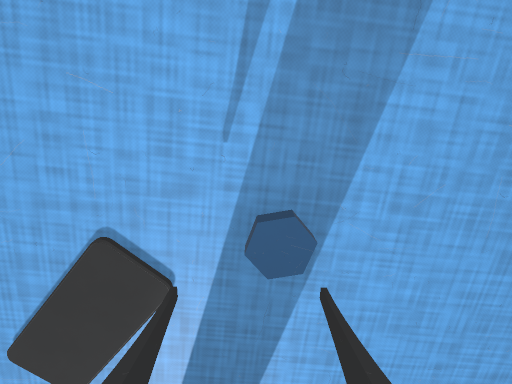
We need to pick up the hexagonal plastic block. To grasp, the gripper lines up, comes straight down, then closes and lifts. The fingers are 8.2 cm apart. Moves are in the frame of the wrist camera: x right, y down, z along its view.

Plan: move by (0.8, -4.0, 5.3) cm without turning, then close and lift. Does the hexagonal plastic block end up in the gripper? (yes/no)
no

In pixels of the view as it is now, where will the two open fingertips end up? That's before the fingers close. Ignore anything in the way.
(208, 214) and (313, 215)

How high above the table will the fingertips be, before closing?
0.4 cm

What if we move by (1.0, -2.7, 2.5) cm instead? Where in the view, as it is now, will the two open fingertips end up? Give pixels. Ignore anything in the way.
(202, 236) and (325, 237)

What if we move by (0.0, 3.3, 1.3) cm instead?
(183, 336) and (315, 336)

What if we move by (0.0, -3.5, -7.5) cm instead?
(98, 267) and (383, 269)

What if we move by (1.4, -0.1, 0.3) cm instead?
(202, 287) and (342, 288)

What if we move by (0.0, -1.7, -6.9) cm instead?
(110, 319) and (373, 320)

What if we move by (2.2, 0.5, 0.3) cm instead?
(216, 298) and (355, 299)

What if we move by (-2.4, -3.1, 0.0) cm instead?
(136, 236) and (279, 238)
